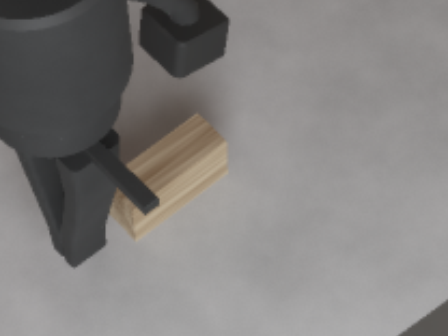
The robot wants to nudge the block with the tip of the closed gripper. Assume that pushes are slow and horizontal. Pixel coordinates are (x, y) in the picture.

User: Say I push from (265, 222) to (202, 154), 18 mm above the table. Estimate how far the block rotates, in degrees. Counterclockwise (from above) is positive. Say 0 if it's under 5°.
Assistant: 29
